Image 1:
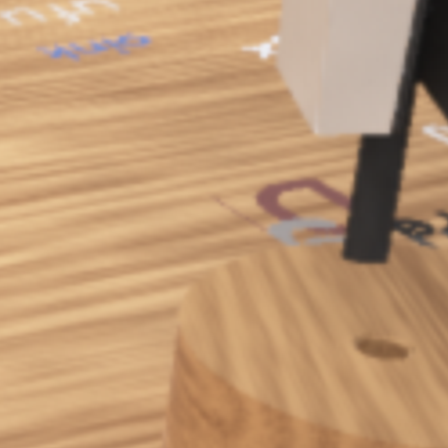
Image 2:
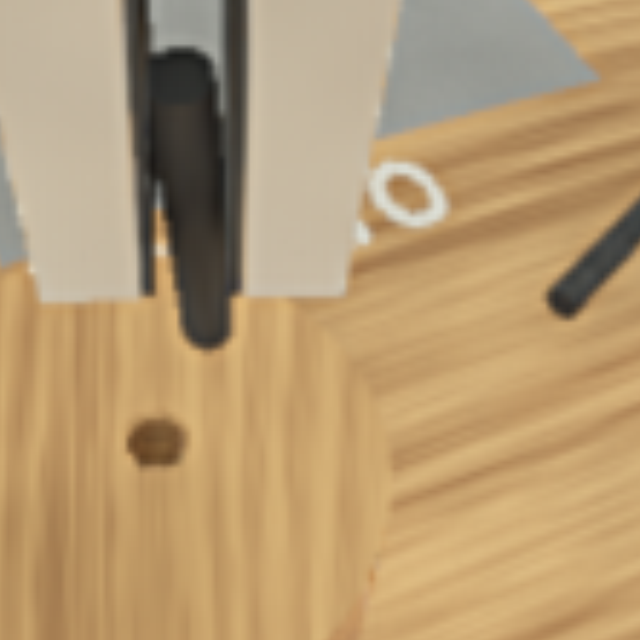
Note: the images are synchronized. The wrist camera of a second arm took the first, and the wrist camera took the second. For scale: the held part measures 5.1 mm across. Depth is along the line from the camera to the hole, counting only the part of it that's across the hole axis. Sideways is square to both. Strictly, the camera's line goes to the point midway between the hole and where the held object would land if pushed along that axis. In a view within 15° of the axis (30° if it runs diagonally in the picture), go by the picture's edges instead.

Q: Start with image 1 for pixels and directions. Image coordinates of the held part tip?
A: [364, 259]
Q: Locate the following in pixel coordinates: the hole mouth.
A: [383, 346]
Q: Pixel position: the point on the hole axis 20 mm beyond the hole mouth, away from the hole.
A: [414, 196]
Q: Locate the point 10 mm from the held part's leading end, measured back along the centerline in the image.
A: [378, 175]
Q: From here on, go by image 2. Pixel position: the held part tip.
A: [207, 326]
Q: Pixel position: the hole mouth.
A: [155, 440]
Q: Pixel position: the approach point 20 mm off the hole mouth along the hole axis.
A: [144, 320]
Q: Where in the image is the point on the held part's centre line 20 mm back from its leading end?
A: [195, 219]
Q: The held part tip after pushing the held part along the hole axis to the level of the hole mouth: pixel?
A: [209, 406]
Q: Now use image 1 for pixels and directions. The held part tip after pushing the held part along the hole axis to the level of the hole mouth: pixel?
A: [345, 360]
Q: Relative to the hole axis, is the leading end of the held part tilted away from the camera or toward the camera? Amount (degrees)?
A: toward, 11°
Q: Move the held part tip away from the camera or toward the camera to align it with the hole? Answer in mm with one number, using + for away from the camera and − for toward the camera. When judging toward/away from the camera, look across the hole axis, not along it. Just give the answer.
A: +5.5
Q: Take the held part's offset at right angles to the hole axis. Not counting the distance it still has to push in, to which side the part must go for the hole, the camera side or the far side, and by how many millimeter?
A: To the far side, 5.5 mm.
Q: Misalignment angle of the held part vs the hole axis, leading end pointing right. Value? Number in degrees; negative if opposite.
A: +1
